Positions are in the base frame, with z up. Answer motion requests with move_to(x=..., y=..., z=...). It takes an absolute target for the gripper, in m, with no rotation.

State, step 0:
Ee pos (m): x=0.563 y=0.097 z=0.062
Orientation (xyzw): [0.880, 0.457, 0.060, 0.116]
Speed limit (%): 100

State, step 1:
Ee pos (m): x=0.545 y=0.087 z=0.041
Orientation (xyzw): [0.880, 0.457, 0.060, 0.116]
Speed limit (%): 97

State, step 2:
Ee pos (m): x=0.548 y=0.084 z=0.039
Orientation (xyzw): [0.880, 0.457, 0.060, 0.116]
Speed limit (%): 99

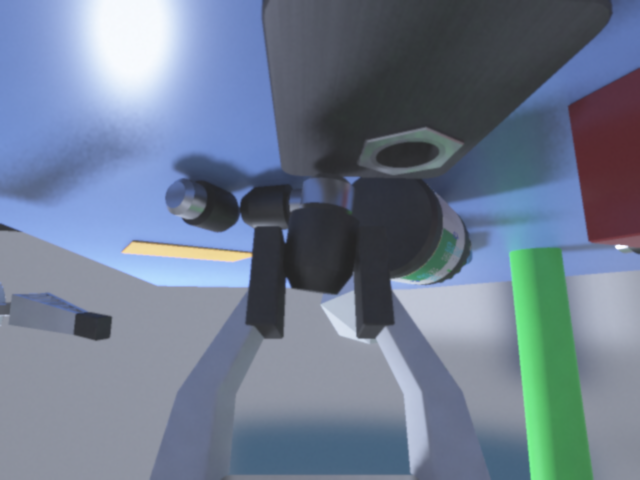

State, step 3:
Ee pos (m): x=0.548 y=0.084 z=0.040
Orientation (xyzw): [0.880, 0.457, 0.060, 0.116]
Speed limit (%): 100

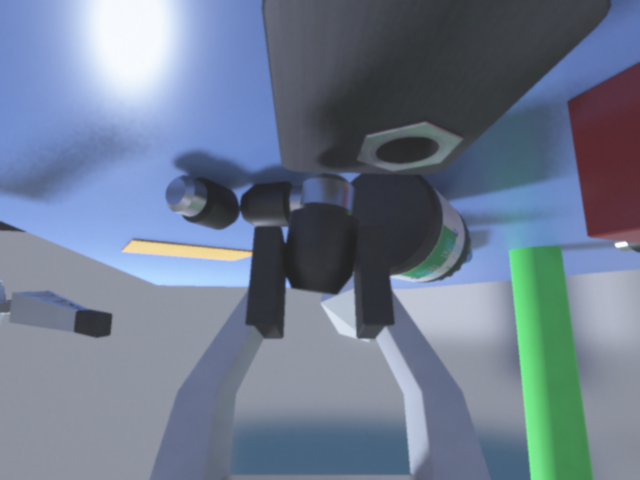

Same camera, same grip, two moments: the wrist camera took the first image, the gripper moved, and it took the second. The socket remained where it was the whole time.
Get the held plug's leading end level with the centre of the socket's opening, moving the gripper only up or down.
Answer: move_to(x=0.548, y=0.084, z=0.037)
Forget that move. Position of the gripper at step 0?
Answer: x=0.563 y=0.097 z=0.062
